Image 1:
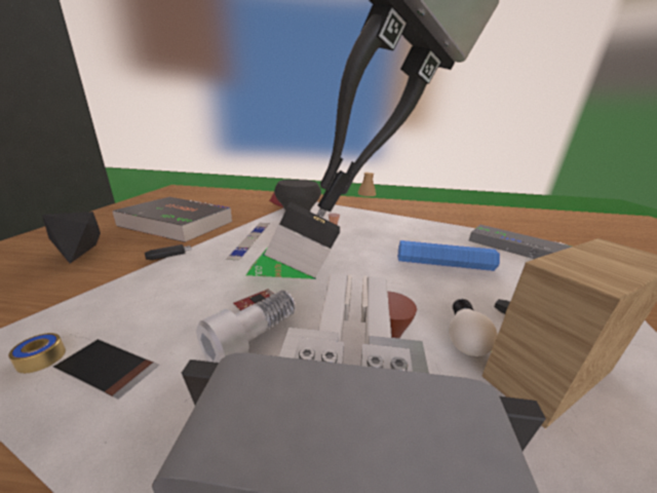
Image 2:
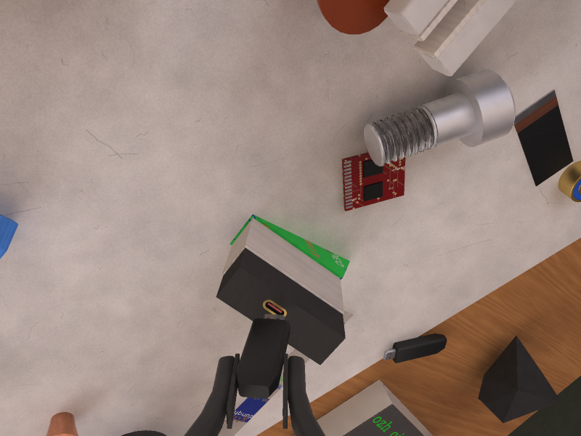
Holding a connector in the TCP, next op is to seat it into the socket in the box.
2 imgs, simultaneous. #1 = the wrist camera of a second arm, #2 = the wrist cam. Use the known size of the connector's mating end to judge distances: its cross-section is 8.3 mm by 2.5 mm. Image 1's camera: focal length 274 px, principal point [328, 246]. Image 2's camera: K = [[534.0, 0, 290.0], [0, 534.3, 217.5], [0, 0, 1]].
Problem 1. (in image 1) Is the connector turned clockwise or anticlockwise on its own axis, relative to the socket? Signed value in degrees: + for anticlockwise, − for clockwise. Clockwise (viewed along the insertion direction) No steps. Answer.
37
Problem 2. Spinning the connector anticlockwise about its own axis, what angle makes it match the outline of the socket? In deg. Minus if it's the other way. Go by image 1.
-37
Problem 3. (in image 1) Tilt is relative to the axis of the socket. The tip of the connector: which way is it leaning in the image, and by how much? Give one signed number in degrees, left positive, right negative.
3°
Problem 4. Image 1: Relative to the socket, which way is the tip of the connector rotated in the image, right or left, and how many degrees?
Left, 3 degrees
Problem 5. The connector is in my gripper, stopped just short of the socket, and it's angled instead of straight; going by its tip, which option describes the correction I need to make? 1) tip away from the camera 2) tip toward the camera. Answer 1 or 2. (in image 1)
1
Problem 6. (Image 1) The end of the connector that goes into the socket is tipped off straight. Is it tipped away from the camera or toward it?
toward
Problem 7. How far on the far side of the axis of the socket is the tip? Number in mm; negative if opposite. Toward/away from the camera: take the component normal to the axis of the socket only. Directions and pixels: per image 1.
1
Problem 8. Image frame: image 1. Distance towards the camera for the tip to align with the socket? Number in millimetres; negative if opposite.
1
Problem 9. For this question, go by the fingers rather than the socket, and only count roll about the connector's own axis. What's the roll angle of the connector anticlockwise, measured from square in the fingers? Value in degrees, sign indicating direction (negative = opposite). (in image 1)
0
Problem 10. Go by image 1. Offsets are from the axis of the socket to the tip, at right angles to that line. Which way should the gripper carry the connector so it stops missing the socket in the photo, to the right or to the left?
It should carry it to the right.
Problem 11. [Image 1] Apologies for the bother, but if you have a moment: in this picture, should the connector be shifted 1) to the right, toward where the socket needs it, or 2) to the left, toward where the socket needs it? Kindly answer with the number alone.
1
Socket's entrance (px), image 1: [319, 219]
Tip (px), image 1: [320, 215]
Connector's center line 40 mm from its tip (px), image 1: [343, 176]
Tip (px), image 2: [274, 316]
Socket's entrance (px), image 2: [274, 309]
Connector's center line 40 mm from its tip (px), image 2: [255, 384]
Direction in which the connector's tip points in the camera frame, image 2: [0.12, -0.37, 0.92]
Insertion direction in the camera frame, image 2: [0.03, -0.35, 0.93]
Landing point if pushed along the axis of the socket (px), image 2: [274, 312]
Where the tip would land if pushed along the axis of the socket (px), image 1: [318, 218]
